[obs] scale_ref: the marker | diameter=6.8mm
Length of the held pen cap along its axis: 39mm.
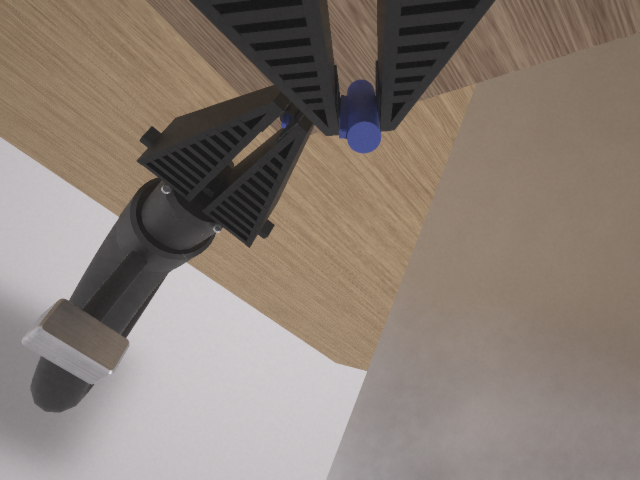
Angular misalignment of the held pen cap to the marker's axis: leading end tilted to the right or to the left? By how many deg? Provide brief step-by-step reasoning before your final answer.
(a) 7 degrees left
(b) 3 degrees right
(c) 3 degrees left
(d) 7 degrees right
Leading end at (360, 93)
30 mm back along its center line: (363, 126)
If it were straight, that would be at (358, 122)
The difference has a component of 5.5 px to the right
At about 3.22 px/mm, that's 5.5 / 3.22 = 1.7 mm
Its rear end leans asin(1.7 / 30) = 3° that way, so its leading end points to the left
So: c

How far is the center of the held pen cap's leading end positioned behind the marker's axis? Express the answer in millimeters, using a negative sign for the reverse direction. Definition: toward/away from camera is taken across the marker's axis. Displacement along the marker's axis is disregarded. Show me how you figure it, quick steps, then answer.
Leading end at (360, 93), marker at (283, 125)
Gap along the axis ≈ 0.5 mm
Pushed straight on, it lands at (360, 92)
Its miss has a component of 54.0 px toward the viewer
Scale that way ≈ 2.6 px/mm
Offset = 54.0 / 2.6 = 20.8 mm
So: -20.8

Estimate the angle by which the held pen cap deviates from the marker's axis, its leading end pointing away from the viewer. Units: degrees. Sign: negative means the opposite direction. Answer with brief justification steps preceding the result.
If it were straight, the held pen cap would be seen about 17° from end-on
It's seen about 19° from end-on
Its rear end leans 19 - 17 = 2° away from the viewer, so its leading end points toward the viewer
So: -2

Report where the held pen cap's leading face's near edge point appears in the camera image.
(365, 79)

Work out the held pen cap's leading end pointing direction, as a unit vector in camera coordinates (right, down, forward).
[0.05, -0.59, 0.80]

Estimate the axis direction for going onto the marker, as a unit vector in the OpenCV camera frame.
[0.10, -0.56, 0.82]
